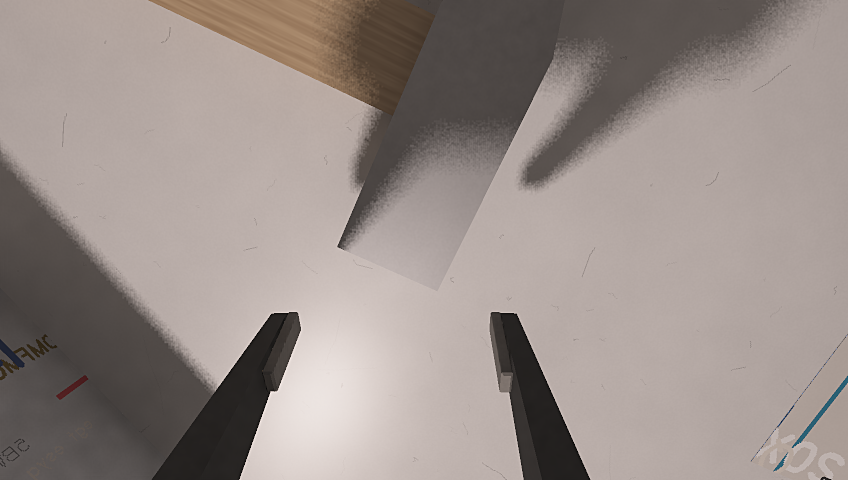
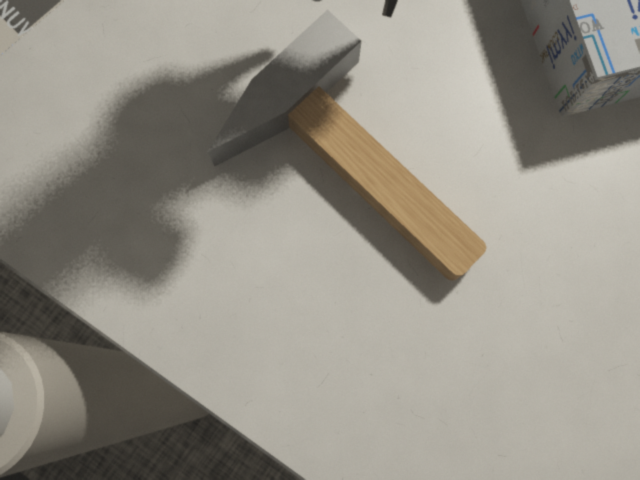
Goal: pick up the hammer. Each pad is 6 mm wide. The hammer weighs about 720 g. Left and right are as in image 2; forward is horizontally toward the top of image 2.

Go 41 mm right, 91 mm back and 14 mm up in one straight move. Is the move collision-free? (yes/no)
yes
